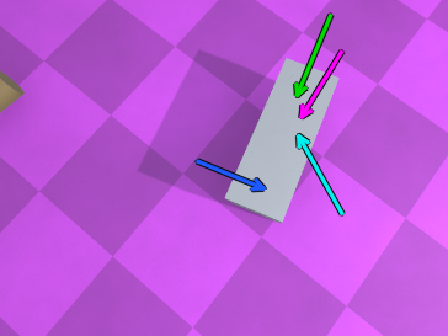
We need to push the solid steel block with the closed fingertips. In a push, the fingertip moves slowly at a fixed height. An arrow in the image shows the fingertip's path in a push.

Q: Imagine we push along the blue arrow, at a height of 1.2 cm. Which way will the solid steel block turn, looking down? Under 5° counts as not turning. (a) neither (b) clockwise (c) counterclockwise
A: c
